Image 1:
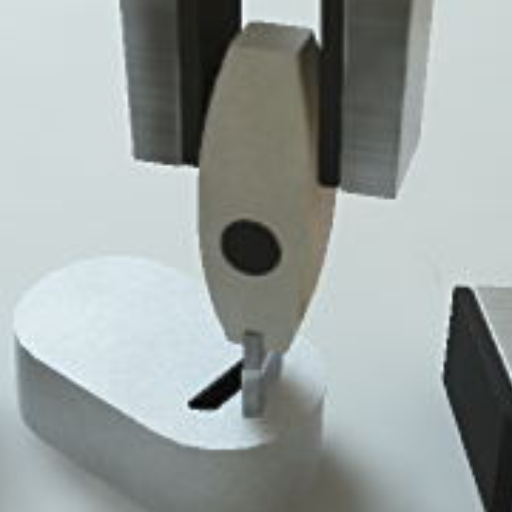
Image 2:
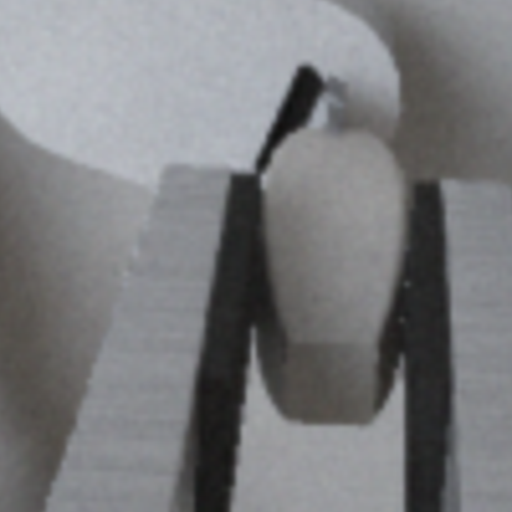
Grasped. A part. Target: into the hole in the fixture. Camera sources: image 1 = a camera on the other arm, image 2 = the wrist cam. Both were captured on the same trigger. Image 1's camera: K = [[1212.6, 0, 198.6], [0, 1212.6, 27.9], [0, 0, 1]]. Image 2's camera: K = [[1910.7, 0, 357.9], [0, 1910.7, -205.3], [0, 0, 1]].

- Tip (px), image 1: [264, 390]
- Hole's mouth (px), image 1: [230, 382]
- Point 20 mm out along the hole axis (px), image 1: [236, 244]
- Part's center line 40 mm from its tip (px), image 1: [271, 89]
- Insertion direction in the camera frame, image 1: [-0.02, 0.91, 0.40]
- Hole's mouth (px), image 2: [291, 121]
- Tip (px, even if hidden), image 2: [333, 124]
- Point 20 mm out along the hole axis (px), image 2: [292, 220]
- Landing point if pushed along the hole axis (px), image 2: [333, 123]
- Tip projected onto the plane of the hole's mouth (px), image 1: [264, 391]

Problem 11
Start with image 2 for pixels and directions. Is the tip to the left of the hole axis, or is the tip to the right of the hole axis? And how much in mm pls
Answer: Right, 4.3 mm

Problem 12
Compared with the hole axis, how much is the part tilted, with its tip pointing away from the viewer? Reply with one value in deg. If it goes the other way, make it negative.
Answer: +0.9

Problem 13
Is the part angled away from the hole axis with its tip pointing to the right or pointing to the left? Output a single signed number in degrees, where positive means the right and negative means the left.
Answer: +1.7

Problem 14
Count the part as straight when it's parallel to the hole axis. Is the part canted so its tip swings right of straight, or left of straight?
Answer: Right

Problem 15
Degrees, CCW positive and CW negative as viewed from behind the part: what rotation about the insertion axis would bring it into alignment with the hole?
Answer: -19.8°

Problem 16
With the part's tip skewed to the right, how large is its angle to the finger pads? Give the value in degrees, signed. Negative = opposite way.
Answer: -1.4

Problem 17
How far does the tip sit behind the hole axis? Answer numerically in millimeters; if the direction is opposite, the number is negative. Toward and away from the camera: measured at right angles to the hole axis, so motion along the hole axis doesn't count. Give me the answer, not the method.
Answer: +0.4
